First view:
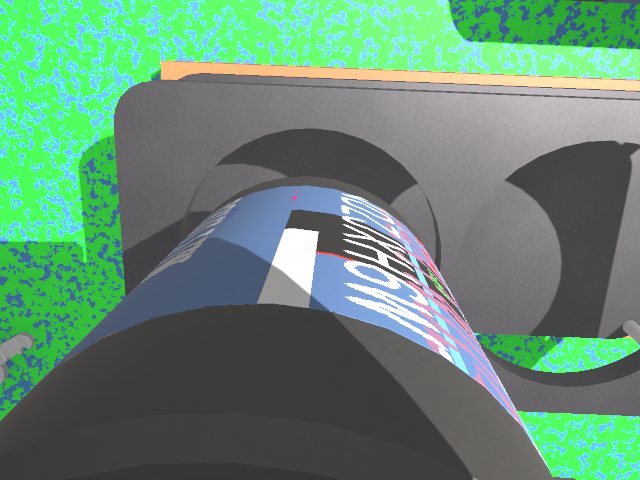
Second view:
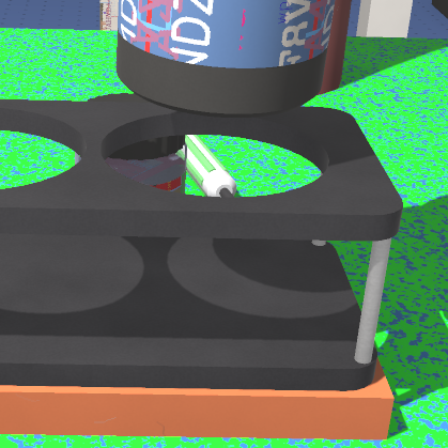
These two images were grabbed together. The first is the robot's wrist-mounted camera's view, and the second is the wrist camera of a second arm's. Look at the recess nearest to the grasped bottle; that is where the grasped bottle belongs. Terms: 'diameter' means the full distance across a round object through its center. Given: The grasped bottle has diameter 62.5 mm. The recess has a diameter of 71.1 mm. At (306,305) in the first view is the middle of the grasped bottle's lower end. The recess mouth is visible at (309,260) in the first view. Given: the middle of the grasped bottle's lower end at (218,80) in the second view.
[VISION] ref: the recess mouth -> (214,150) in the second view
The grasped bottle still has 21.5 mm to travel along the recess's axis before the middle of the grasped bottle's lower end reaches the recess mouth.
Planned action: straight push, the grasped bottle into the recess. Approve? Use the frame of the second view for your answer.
No. Swing the grasped bottle's rear end 3° to the far side, pivoting on its leading end. Shift the grasped bottle 3.6 mm to the near side. Then slide it straight in.
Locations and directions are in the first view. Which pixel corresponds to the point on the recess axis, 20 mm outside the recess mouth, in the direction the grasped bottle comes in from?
(307,289)
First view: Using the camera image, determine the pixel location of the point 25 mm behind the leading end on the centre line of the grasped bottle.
(299,350)
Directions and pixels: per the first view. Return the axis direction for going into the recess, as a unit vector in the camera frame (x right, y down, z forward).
[0.01, -0.31, 0.95]
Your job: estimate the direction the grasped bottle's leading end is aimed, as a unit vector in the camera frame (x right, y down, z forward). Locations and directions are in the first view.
[0.03, -0.26, 0.97]
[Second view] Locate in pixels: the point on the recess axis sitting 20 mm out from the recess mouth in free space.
(218,88)
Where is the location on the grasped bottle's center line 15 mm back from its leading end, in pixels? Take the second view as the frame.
(222,31)
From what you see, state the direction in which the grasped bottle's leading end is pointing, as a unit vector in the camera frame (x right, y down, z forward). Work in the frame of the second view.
[-0.05, 0.85, 0.53]
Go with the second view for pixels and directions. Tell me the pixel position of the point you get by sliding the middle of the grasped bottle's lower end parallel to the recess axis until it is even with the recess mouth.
(213,146)
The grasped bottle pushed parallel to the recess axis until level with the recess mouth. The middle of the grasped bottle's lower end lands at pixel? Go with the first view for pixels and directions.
(308,273)
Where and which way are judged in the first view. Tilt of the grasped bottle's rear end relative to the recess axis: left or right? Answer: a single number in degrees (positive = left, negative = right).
1
